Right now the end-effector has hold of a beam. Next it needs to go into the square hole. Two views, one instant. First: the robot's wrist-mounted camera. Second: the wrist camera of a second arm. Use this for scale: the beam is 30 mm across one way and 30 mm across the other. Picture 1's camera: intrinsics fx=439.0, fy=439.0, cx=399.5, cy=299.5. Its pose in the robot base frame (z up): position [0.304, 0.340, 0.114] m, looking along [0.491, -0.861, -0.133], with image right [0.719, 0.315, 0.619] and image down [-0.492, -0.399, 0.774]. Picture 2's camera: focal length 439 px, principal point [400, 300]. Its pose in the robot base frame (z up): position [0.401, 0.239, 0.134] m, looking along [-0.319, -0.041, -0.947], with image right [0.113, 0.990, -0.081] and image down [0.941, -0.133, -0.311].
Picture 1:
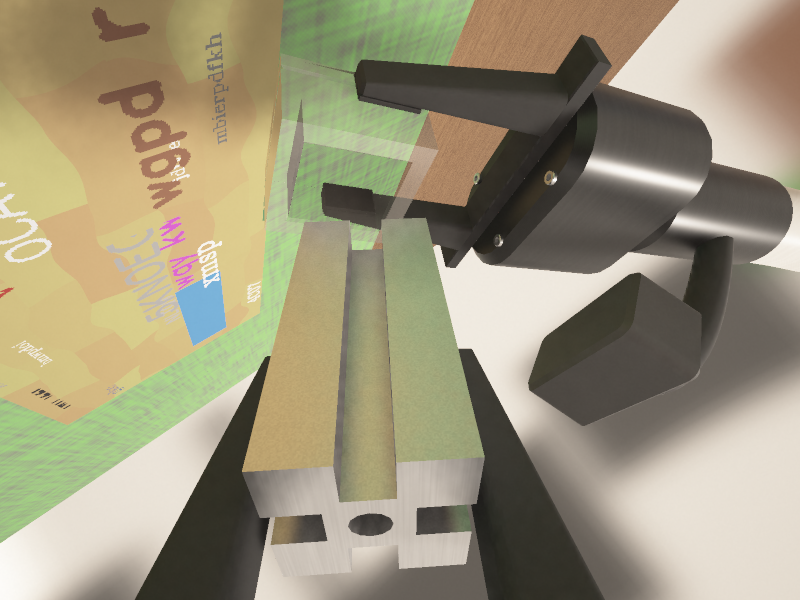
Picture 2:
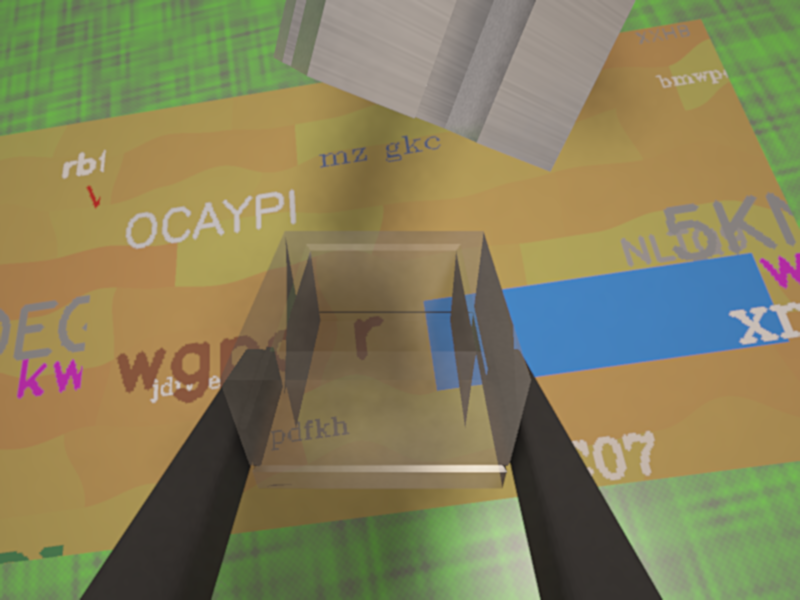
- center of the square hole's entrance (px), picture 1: [345, 193]
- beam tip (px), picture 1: [368, 271]
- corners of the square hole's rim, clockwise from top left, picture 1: [304, 144], [408, 163], [377, 230], [288, 219]
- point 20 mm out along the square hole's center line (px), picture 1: [351, 244]
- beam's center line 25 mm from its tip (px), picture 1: [369, 331]
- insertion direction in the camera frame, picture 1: [-0.15, -0.86, 0.50]
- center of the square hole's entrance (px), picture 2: [380, 289]
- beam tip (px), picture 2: [399, 109]
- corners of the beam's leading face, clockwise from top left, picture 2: [273, 57], [446, 126], [550, 171], [306, 76]
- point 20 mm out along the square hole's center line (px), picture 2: [377, 182]
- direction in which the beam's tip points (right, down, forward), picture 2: [-0.35, 0.85, 0.39]
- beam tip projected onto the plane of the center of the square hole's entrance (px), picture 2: [399, 298]
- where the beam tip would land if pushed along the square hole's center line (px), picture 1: [357, 186]

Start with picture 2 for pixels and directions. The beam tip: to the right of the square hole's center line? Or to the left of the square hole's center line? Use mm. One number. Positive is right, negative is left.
3.3

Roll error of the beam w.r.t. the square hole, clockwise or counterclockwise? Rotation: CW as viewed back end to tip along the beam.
counterclockwise

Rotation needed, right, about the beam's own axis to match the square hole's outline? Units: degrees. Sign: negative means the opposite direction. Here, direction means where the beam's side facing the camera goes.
-18

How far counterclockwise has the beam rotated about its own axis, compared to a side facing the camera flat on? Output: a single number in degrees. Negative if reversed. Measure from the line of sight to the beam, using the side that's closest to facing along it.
21

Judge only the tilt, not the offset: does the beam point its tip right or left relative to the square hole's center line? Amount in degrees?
21° left

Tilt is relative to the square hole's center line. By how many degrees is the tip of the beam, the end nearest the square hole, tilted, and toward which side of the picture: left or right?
21° to the left

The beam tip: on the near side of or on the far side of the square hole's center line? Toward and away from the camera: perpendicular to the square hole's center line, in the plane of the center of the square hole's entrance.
near side

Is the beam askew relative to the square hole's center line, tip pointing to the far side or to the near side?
near side

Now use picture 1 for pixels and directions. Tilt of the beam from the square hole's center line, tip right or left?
right
